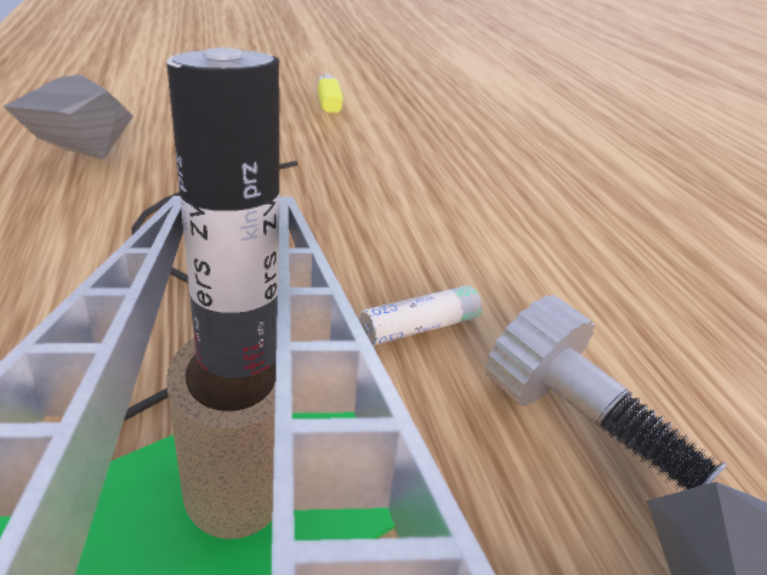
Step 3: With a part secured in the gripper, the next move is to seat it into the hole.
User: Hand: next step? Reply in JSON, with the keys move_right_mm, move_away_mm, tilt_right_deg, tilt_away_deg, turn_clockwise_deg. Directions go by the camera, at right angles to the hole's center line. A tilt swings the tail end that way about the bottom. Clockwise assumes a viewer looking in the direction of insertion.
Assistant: {"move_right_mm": -1.8, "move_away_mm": -5.8, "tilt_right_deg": 1, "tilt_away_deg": -9, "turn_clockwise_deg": 0}
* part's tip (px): (238, 349)
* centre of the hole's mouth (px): (231, 372)
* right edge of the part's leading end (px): (280, 346)
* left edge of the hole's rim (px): (185, 375)
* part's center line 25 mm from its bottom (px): (234, 263)
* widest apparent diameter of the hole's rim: 92 px
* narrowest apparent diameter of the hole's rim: 72 px
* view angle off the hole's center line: 39°
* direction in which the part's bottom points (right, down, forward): [-0.02, 0.88, 0.47]
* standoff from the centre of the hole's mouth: 1.6 mm
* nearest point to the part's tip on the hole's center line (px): (231, 368)
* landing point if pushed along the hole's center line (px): (238, 353)
